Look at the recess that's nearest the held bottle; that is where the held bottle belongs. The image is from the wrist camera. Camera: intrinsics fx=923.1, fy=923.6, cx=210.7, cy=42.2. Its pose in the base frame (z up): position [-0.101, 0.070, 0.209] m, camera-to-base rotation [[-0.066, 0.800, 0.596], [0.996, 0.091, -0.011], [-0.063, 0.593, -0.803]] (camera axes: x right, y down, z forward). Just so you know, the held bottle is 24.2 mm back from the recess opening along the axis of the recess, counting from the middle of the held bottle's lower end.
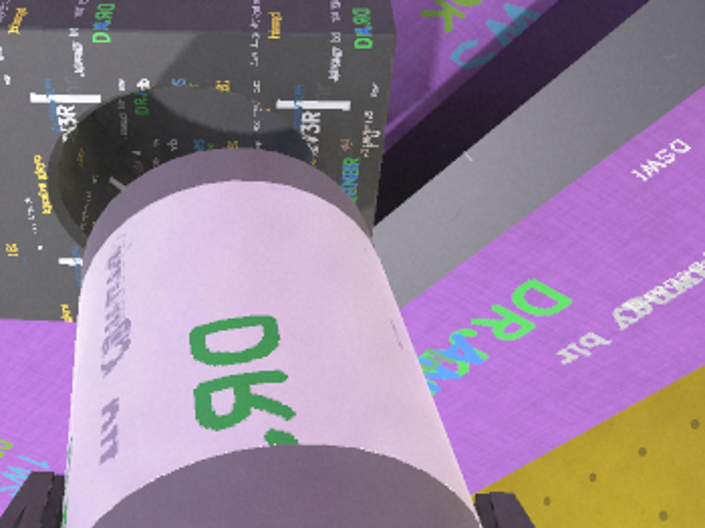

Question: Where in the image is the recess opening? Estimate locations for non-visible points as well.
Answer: (188, 195)

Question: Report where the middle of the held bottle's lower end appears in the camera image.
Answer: (227, 266)

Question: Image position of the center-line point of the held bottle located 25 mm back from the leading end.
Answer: (240, 358)

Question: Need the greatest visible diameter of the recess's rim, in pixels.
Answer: 267

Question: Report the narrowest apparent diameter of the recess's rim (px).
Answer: 189

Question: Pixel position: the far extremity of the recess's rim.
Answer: (182, 282)

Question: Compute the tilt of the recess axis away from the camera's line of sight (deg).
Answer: 46.1

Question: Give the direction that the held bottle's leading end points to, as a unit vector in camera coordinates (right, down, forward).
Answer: [-0.08, -0.42, 0.90]

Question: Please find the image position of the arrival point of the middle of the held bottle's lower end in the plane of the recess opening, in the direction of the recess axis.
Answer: (232, 179)

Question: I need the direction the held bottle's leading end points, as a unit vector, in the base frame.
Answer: [0.21, -0.12, -0.97]

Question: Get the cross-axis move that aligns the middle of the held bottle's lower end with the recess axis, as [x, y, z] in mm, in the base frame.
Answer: [6.5, -9.4, 0.0]

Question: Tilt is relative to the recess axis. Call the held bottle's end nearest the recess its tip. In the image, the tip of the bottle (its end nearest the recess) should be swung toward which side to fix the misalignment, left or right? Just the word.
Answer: right

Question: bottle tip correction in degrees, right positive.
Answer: 7.2

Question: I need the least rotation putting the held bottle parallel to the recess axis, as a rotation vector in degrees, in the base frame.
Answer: [7, 12, 0]

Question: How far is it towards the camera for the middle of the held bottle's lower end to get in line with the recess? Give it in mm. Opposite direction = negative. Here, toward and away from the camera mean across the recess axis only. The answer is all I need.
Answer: -6.5

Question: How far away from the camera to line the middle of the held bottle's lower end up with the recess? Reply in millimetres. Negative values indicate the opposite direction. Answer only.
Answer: +6.5

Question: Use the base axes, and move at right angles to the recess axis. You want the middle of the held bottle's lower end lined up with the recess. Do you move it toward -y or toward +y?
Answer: -y

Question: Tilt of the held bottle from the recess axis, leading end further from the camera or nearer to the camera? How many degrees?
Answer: 12.2° further

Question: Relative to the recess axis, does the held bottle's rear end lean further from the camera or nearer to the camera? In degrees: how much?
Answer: 12.2° nearer
